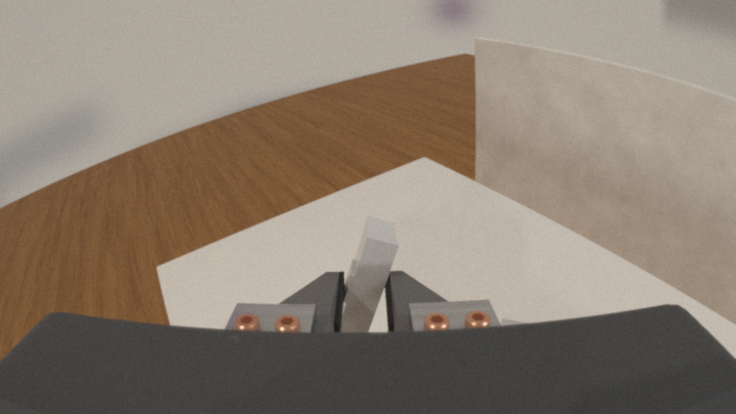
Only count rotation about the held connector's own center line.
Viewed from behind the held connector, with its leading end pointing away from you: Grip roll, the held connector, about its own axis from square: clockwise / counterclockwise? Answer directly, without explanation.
clockwise

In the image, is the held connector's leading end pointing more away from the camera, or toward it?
away
